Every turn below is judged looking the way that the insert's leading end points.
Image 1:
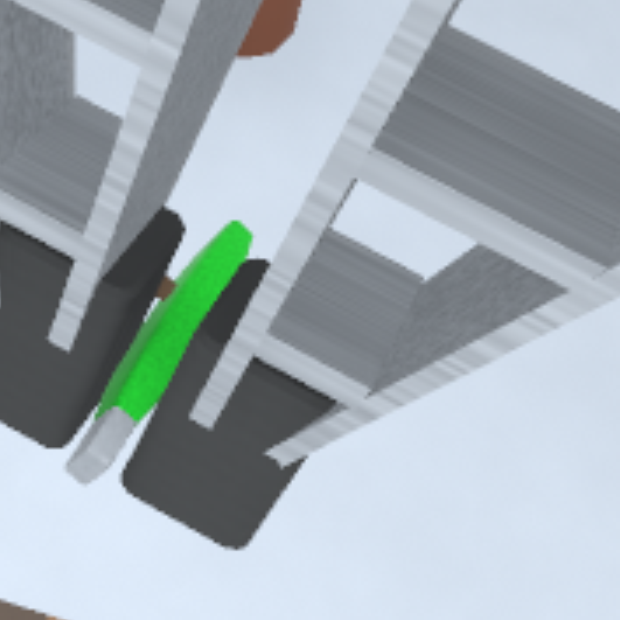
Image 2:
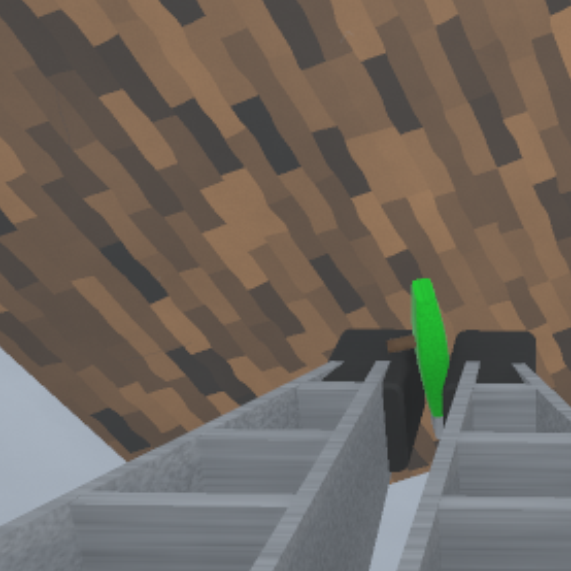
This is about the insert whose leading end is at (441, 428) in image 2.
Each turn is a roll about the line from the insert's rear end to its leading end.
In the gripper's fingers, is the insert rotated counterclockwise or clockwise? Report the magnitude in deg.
18° counterclockwise
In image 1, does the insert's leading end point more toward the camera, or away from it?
Toward
